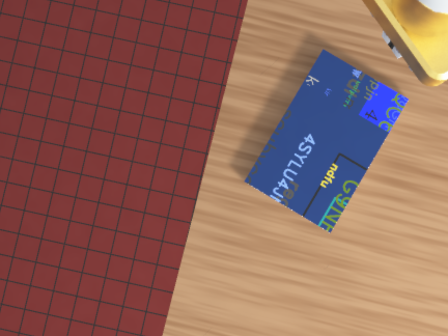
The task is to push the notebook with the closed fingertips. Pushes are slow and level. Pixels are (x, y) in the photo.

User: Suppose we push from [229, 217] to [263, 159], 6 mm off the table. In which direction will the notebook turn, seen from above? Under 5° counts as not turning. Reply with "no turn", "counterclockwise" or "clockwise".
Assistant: clockwise
